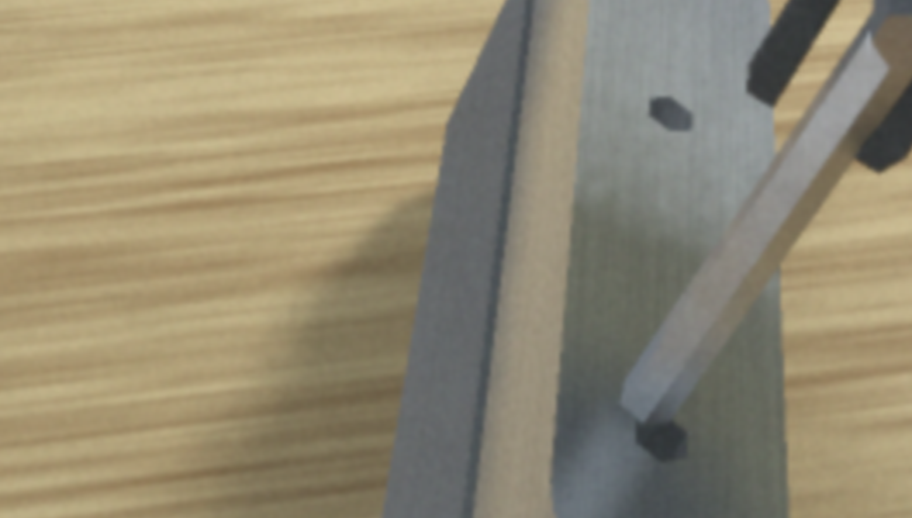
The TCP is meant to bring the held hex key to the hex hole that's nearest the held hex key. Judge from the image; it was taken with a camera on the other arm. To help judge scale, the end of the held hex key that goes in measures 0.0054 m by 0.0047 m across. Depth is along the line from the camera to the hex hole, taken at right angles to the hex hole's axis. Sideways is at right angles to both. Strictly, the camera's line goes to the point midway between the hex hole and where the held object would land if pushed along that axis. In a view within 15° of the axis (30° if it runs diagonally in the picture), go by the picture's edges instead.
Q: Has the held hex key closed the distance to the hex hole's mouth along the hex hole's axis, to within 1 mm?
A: yes

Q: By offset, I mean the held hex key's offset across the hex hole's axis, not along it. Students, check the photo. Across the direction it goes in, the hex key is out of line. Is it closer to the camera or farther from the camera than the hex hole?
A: Farther

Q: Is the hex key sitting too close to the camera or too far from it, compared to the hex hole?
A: Too far

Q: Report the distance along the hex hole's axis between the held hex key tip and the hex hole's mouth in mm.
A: 0.6 mm

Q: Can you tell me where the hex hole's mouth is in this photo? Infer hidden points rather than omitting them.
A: (662, 437)

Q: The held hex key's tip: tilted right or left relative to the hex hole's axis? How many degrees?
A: left, 1 deg

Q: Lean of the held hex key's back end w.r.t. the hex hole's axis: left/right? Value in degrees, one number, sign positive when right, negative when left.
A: 1

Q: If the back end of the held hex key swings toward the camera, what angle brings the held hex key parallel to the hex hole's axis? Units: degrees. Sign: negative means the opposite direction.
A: -1

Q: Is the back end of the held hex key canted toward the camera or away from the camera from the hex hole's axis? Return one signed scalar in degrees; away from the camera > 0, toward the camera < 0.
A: -1

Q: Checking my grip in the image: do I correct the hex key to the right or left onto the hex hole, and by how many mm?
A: Right, 2.9 mm

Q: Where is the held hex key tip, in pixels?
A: (645, 403)

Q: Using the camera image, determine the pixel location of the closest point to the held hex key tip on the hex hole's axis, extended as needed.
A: (665, 433)

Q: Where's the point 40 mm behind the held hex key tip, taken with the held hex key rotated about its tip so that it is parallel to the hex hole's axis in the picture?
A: (853, 81)

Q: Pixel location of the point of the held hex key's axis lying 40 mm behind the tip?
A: (861, 89)

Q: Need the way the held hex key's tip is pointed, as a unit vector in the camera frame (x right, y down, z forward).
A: [-0.46, 0.67, 0.59]

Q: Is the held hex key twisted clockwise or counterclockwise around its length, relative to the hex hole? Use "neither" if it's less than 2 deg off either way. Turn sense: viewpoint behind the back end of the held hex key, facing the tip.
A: clockwise

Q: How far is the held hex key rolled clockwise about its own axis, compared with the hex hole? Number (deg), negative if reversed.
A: 6

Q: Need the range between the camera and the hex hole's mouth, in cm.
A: 16.6 cm

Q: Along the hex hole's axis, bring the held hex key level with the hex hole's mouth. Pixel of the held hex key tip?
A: (642, 407)
